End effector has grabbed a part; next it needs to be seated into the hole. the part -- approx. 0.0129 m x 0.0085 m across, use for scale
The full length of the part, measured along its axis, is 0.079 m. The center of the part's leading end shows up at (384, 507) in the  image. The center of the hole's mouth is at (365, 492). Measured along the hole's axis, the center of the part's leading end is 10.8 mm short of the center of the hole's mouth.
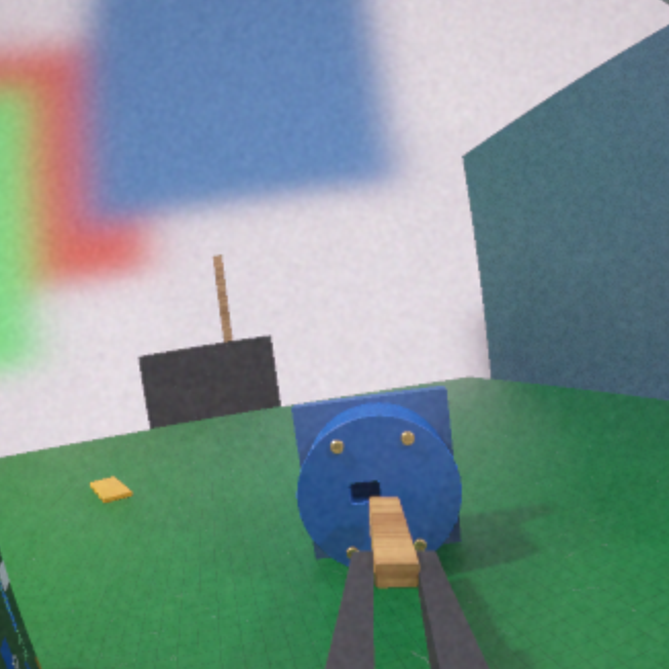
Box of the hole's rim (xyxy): [348, 480, 381, 504]
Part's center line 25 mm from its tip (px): (387, 523)
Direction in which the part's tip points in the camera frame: [-0.03, -0.12, 0.99]
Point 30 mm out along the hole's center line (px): (364, 514)
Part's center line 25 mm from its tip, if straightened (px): (385, 527)
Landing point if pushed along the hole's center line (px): (383, 499)
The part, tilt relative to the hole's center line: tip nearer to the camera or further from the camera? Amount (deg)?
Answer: 3.5° further
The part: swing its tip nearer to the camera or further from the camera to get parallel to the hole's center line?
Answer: Nearer
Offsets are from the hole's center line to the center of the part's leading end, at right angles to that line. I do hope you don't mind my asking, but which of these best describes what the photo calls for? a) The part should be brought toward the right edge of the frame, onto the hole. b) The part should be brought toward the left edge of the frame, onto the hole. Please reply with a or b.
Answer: b
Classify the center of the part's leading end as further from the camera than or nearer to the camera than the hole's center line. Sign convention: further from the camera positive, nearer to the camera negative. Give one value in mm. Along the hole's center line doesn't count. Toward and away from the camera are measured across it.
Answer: 3.4
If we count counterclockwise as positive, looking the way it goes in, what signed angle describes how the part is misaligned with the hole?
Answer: -7.3°
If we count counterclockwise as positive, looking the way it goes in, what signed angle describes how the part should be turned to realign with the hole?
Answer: 7.3°
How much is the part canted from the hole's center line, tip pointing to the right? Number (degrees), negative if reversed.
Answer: -1.6
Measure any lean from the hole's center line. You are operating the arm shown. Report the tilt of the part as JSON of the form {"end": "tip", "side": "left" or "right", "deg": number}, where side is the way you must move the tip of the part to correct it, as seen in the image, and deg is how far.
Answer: {"end": "tip", "side": "right", "deg": 1.6}
